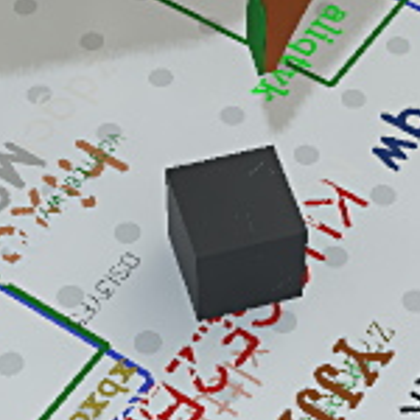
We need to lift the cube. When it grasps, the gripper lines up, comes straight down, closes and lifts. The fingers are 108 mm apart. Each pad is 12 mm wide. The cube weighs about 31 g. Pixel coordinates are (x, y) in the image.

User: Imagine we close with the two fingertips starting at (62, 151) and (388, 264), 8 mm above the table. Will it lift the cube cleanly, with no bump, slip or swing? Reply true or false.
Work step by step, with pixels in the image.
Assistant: Way in: clear.
The fingers overlap it by 25 mm from their tips.
They meet a corner or a slope.
That's too steep for friction to hold.
Answer: false
